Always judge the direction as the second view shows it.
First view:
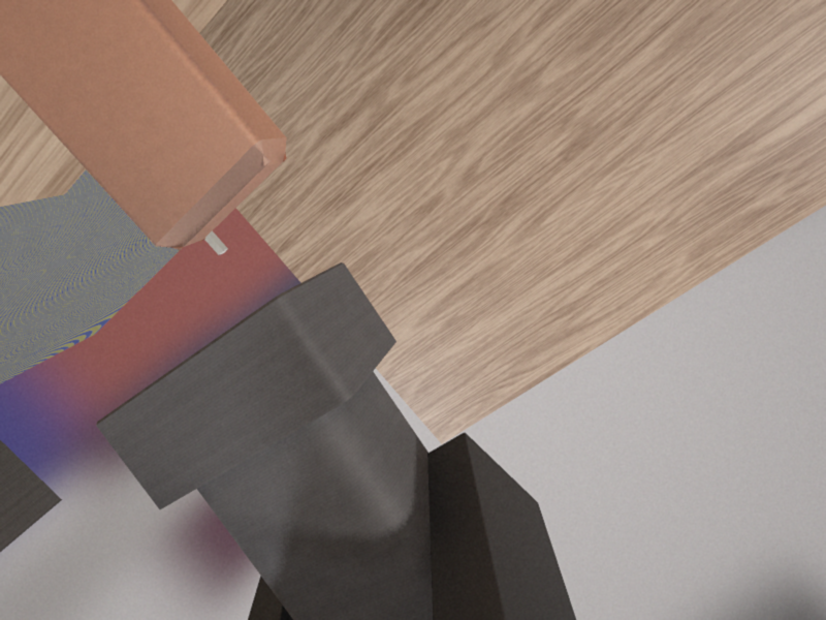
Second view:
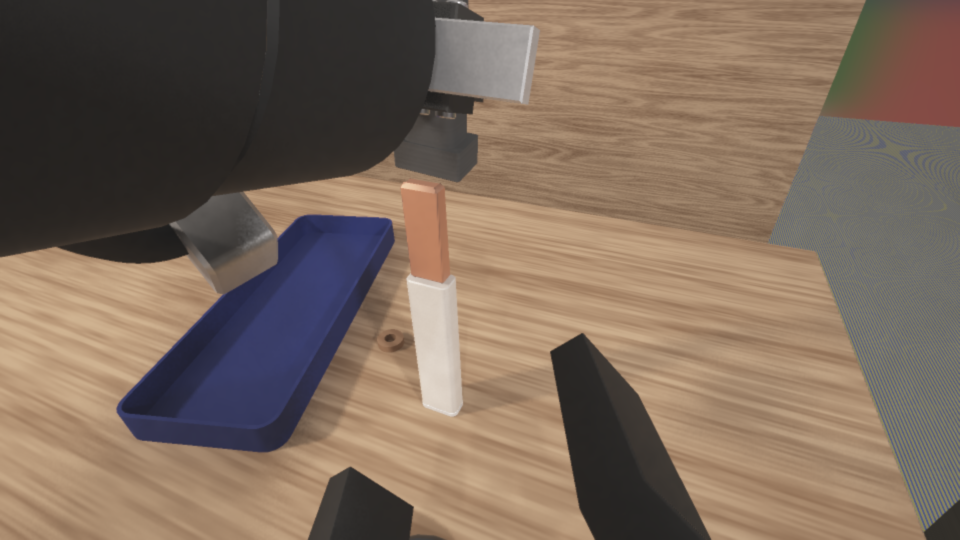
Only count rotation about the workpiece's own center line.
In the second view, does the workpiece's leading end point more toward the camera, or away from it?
away
